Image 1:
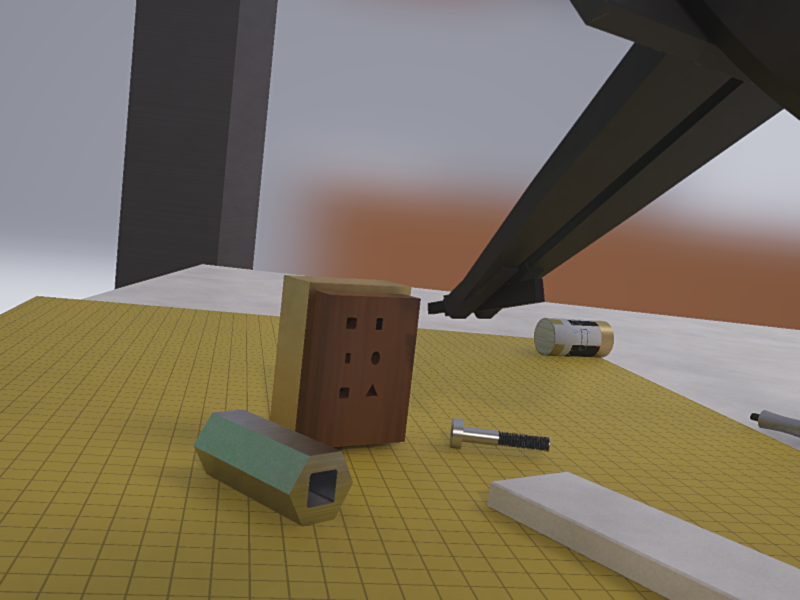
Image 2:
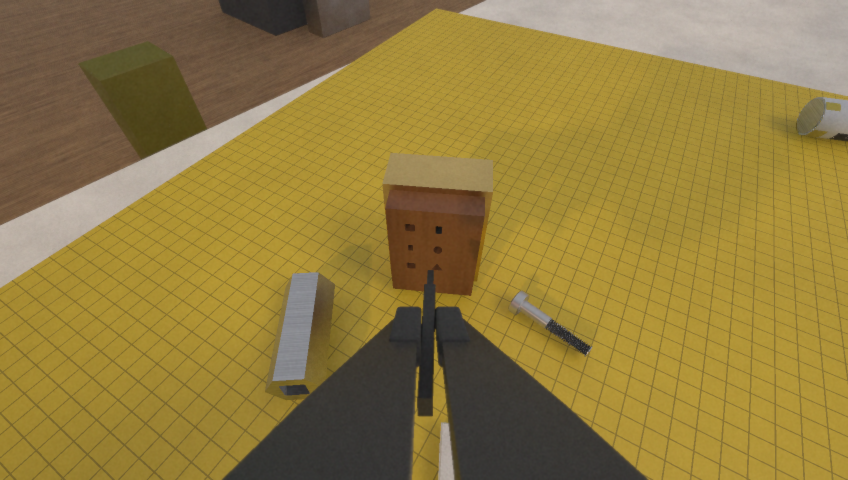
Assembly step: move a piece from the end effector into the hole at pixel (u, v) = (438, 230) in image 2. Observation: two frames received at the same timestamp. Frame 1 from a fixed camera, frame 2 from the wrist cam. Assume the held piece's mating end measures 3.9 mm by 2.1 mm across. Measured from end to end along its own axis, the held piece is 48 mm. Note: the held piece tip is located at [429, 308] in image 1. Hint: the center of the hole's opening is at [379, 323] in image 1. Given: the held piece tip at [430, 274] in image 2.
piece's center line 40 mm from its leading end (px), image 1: [518, 294]
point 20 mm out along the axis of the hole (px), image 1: [411, 334]
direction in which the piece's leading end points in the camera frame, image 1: [-0.62, 0.12, 0.78]
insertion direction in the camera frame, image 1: [-0.56, -0.15, 0.82]
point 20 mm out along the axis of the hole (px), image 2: [434, 270]
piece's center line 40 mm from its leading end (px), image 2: [426, 376]
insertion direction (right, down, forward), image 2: [0.11, -0.75, 0.66]
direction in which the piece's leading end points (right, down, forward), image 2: [0.04, -0.55, 0.83]
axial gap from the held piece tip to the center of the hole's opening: 29.5 mm
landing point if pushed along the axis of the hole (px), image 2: [438, 211]
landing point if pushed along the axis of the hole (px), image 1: [381, 295]
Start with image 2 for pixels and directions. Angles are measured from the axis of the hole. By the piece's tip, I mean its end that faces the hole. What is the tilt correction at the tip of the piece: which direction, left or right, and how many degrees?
Right, 3°
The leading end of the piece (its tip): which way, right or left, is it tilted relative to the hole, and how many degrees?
Left, 3°
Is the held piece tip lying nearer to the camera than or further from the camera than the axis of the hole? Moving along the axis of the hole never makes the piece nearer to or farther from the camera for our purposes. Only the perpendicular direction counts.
nearer
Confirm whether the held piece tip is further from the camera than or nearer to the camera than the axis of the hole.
nearer
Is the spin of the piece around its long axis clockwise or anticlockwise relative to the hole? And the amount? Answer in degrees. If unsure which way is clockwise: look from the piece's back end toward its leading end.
anticlockwise, 1°
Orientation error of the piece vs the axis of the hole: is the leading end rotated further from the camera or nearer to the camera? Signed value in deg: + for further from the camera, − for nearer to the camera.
+16
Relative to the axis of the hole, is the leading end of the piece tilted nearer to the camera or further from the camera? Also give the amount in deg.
further, 16°
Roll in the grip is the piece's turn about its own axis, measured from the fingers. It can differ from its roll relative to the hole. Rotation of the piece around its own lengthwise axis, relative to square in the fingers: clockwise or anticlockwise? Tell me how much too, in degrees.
0°
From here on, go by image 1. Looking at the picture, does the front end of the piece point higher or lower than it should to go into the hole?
lower
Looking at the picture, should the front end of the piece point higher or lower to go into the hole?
higher
